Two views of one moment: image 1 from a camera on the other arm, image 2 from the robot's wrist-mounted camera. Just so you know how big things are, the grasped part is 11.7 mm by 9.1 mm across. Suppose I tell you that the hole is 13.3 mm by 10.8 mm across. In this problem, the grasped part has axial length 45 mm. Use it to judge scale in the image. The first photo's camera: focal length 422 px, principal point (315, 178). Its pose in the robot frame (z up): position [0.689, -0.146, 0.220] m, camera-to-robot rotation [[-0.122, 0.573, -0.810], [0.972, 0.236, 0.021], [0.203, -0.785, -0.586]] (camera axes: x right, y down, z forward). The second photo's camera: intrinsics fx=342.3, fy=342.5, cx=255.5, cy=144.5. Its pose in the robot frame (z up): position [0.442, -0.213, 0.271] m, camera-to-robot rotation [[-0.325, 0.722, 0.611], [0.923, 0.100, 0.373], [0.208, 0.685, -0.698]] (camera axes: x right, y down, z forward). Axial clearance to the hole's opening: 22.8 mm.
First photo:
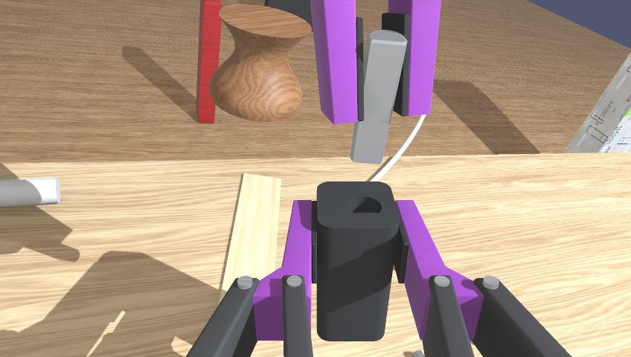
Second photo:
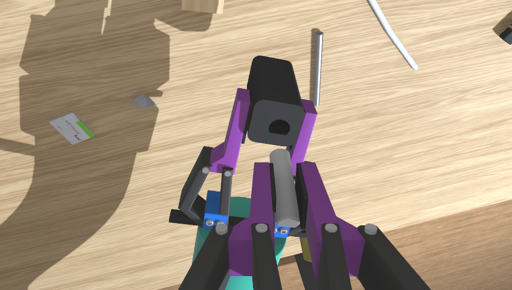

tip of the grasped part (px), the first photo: (365, 158)
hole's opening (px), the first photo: (364, 206)
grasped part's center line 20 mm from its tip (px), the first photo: (374, 110)
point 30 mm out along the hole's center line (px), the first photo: (369, 137)
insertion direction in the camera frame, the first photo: [0.00, 0.85, 0.53]
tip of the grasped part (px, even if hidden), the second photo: (279, 154)
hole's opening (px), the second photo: (279, 128)
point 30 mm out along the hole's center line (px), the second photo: (283, 159)
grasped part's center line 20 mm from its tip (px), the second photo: (283, 182)
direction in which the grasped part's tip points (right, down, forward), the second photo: [-0.05, -0.73, 0.68]
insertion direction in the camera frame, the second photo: [-0.03, -0.61, 0.79]
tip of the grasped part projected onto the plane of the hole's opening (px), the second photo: (276, 131)
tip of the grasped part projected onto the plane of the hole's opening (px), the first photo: (362, 210)
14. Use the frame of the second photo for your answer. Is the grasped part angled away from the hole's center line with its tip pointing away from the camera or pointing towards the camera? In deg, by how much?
10° towards
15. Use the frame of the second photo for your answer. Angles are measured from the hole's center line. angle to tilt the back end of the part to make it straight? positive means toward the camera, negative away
+10°
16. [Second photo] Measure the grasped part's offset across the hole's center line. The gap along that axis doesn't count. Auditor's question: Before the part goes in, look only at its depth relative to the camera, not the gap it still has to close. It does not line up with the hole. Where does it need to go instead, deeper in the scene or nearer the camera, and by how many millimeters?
Nearer the camera, 1.8 mm
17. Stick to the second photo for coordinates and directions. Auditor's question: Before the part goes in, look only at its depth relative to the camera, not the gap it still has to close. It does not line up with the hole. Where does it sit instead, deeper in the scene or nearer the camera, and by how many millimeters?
Deeper in the scene, 1.8 mm
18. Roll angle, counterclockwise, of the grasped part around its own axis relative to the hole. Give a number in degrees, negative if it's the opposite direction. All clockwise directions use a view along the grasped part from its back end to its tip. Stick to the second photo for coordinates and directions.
-4
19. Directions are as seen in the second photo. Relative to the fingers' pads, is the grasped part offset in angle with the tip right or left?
left
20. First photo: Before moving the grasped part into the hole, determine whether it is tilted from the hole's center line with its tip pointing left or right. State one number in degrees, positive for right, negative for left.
-5
